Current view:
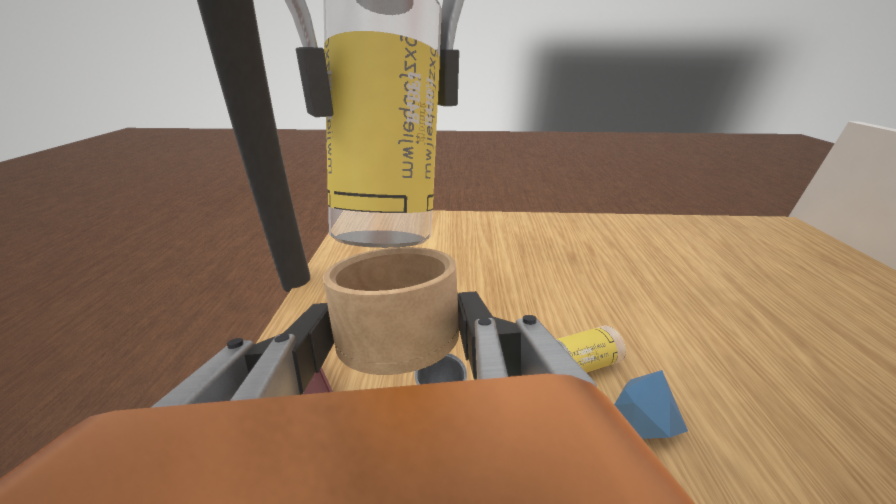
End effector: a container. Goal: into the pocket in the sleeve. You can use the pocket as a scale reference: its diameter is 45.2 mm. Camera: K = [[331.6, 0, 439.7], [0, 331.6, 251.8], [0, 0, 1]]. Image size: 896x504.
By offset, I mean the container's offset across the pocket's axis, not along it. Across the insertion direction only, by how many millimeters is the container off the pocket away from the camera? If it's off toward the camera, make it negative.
+6.6 mm
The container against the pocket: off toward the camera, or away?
away
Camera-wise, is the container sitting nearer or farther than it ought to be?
farther
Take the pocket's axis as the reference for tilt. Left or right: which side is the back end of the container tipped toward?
Right
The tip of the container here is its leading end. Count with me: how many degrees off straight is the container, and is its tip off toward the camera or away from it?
3 degrees, toward the camera.
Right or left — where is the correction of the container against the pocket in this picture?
Right
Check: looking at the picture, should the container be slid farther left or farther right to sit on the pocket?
Farther right
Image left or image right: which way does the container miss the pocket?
Image left
